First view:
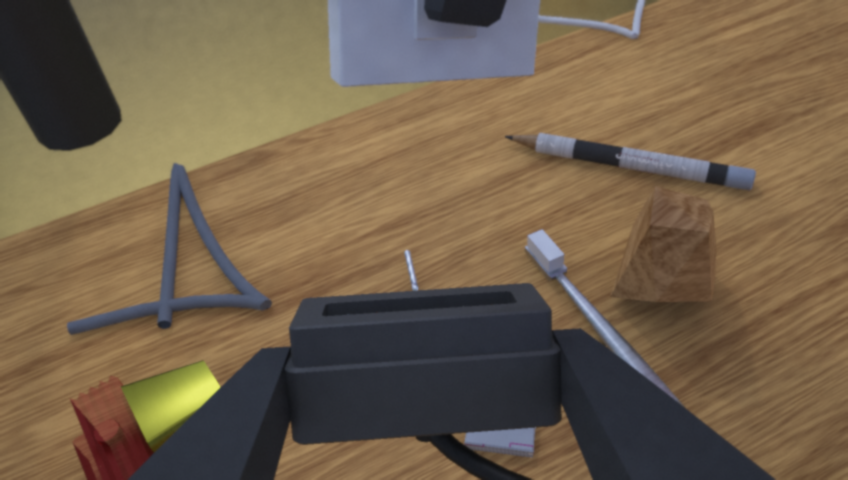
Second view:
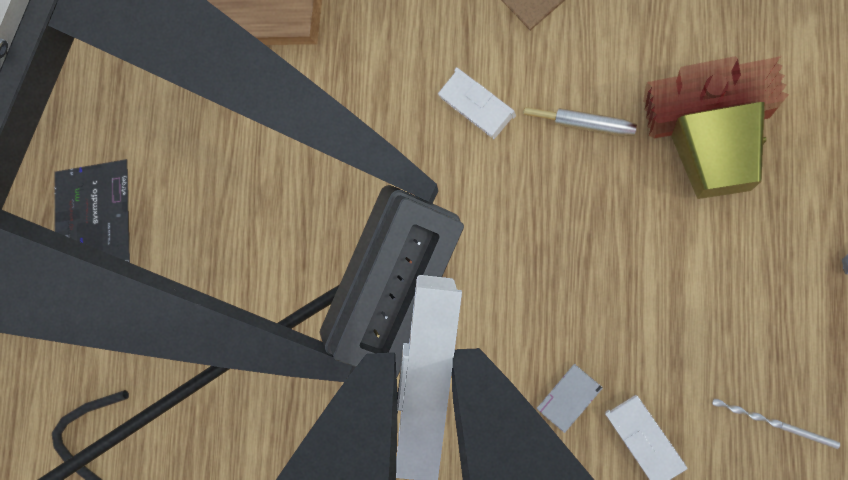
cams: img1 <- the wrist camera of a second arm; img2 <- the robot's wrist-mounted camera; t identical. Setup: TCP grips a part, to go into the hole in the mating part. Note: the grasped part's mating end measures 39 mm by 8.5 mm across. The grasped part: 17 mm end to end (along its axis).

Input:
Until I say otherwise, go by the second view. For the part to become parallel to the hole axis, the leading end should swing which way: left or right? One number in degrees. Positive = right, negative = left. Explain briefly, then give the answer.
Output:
Leading end at (425, 359)
10 mm back along its center line: (426, 374)
If it were straight, that would be at (437, 375)
The difference has a component of 10.8 px left
At about 4.53 px/mm, that's 10.8 / 4.53 = 2.4 mm
Its back end leans asin(2.4 / 10) = 14° that way, so its leading end points right
Answer: -14

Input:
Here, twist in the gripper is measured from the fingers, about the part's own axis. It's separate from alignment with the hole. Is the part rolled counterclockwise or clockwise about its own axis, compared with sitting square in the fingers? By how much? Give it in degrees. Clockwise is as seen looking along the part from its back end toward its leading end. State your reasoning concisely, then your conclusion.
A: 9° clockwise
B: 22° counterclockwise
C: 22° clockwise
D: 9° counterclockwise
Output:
Across its leading end, its midline runs from (407, 357) to (444, 361)
Square in the fingers, that would run from (407, 360) to (444, 358)
So it's rolled about 9° clockwise
Answer: A

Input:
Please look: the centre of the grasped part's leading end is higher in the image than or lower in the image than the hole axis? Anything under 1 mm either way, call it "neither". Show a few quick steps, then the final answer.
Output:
Leading end at (425, 359), hole at (399, 291)
Gap along the axis ≈ 45.4 mm
Pushed straight in, it lands at (385, 306)
Its miss has a component of 14.3 px down in the image
Scale that way ≈ 3.31 px/mm
Offset = 14.3 / 3.31 = 4.3 mm
Answer: Lower

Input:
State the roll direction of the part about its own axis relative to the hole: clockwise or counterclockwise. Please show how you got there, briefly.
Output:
Across its leading end, its midline runs from (407, 357) to (444, 361)
Matched to the hole, that would run from (408, 352) to (442, 367)
So it's rolled about 18° counterclockwise
Answer: Counterclockwise

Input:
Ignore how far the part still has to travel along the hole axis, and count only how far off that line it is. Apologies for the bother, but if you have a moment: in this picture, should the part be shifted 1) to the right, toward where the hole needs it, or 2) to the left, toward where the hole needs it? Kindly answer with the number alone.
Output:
1

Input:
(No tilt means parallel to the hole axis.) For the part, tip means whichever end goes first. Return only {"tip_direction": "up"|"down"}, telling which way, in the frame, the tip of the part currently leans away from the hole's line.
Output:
{"tip_direction": "down"}

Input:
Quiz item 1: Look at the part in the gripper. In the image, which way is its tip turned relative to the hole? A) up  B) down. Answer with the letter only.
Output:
B
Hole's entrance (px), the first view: (419, 303)
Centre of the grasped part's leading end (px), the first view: (434, 77)
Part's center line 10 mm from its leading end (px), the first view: (436, 22)
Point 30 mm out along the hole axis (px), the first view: (410, 158)
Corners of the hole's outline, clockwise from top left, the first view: (325, 303), (510, 290), (517, 303), (321, 316)
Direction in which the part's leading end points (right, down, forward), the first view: [-0.02, 0.91, 0.42]
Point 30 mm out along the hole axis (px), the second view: (426, 320)
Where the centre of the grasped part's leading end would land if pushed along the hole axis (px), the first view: (447, 304)
